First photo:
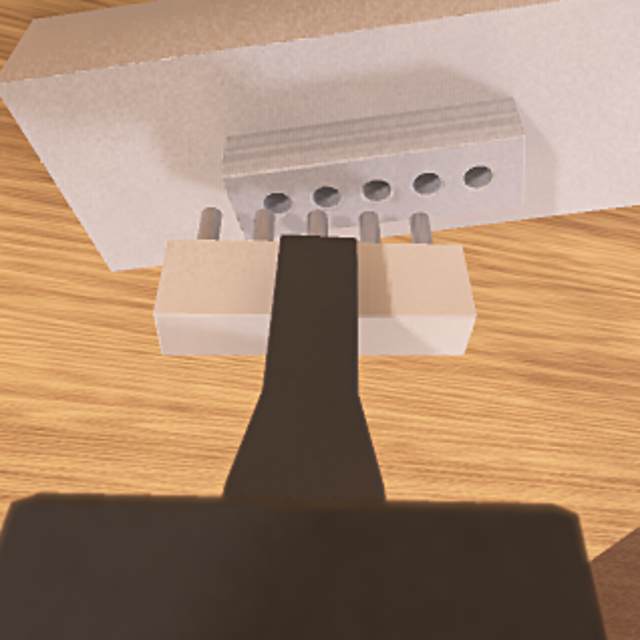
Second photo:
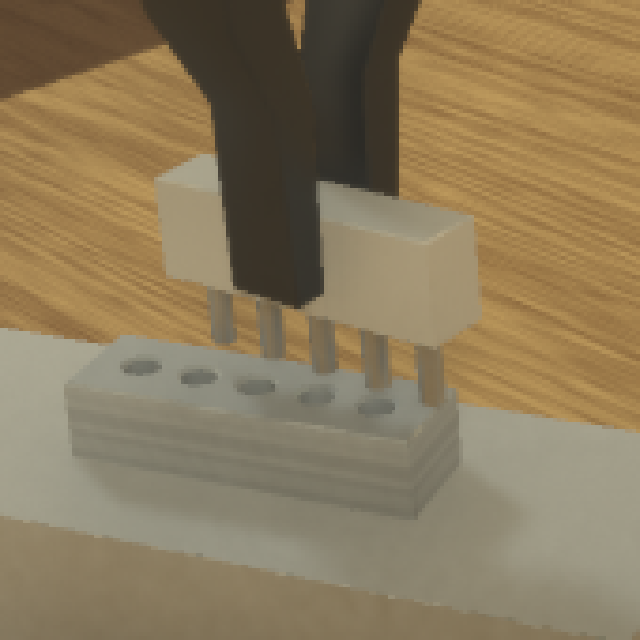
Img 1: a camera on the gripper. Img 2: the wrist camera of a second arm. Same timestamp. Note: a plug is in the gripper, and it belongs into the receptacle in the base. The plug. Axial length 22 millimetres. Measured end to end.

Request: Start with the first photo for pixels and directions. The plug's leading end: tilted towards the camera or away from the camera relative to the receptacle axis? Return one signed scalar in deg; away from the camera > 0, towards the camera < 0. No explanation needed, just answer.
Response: 0
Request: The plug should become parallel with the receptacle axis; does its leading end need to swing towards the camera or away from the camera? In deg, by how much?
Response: 0°
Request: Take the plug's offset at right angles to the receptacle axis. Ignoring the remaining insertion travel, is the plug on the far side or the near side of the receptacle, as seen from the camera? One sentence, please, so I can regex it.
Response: It is on the far side.
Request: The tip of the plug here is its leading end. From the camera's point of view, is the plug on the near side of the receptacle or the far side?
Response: The far side.
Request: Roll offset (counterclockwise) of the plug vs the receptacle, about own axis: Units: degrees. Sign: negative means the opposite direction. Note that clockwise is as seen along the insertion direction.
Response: -13
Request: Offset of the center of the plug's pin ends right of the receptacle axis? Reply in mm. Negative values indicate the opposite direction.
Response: -9.4
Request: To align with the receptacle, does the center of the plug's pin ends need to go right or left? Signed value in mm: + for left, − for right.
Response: -9.4
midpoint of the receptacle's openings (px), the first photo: [377, 192]
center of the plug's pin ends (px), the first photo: [317, 217]
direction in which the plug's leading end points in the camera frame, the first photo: [-0.06, -0.71, 0.70]
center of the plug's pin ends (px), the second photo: [325, 368]
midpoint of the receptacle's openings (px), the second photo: [256, 384]
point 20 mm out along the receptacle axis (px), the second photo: [243, 234]
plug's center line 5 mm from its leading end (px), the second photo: [321, 330]
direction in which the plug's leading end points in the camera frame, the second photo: [0.10, 0.95, 0.29]
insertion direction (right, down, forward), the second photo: [0.09, 0.95, 0.31]
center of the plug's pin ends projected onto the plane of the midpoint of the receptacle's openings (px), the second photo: [327, 396]
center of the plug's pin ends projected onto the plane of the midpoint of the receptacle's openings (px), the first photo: [317, 200]
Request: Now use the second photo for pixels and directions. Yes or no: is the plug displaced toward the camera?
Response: Yes
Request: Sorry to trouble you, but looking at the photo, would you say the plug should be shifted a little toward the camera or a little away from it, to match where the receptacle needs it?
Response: away
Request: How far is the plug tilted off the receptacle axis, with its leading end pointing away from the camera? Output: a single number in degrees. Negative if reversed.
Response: -1
